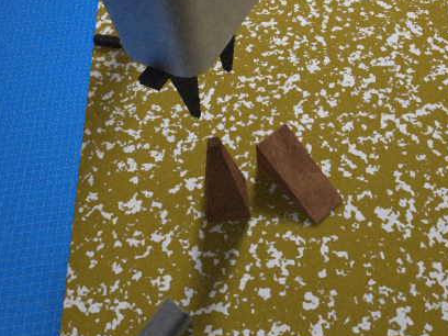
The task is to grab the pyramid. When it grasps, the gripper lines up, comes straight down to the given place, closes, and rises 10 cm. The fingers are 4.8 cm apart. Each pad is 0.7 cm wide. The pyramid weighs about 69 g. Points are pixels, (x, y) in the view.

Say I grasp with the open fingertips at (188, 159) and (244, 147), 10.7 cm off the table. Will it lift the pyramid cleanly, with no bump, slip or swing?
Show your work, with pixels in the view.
Way in: clear.
The fingers overlap it by 1.4 cm from their tips.
Width at the pads: 1.3 cm
Once gripped, the pads press on it about 10° from head-on.
Weight: about 69 g
Center of mass: (223, 186), 0.3 cm horizontally from the middle of where it's gripped
The pads can hold that.
Answer: Yes.
